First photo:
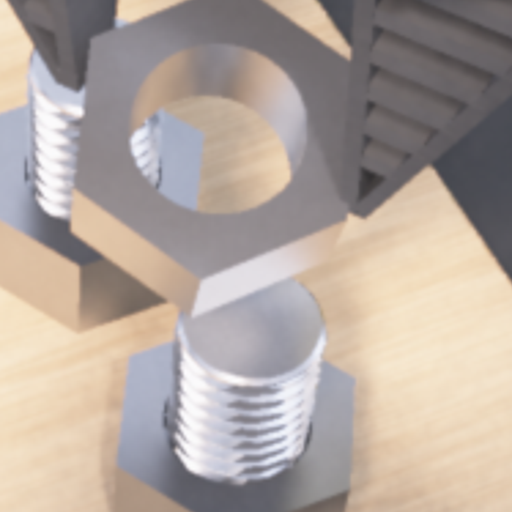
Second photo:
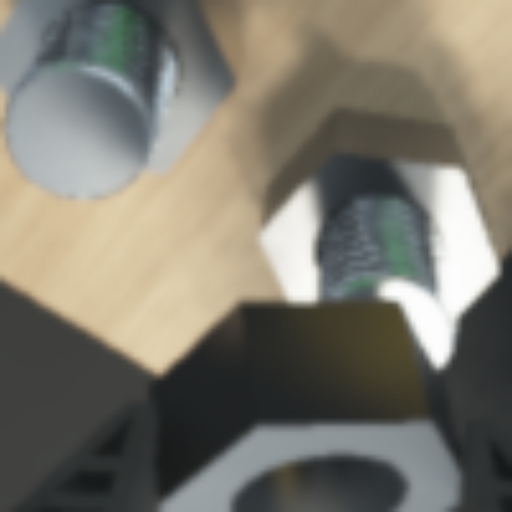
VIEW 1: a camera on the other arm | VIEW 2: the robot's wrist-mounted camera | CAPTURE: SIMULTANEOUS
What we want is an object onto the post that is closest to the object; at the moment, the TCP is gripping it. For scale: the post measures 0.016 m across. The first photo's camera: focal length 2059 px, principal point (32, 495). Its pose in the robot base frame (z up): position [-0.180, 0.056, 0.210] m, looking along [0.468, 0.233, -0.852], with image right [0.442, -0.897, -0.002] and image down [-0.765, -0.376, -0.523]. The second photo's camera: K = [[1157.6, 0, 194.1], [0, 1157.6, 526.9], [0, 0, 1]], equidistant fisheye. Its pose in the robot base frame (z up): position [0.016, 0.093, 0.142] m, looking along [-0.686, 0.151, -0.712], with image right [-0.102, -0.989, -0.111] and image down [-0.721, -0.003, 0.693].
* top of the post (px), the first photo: (252, 322)
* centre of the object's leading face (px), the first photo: (206, 175)
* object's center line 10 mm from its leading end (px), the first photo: (215, 141)
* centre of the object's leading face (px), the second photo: (299, 378)
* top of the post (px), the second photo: (382, 339)
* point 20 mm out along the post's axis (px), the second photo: (385, 458)
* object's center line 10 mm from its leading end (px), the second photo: (314, 467)
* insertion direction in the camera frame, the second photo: [0.11, -0.69, 0.71]
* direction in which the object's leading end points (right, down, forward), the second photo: [-0.09, -0.88, 0.46]
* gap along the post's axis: 13.7 mm
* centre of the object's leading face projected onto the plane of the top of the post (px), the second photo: (304, 302)
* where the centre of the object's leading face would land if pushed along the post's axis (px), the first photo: (197, 260)

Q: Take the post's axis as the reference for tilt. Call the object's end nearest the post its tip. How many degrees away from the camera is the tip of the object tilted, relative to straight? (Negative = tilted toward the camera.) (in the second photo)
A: -19°

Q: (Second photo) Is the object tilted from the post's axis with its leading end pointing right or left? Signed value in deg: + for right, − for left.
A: -10

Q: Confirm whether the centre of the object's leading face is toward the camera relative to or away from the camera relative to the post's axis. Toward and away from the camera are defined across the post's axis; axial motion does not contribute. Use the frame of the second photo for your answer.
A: toward

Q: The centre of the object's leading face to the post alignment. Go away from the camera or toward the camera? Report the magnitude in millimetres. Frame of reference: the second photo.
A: away, 4.6 mm
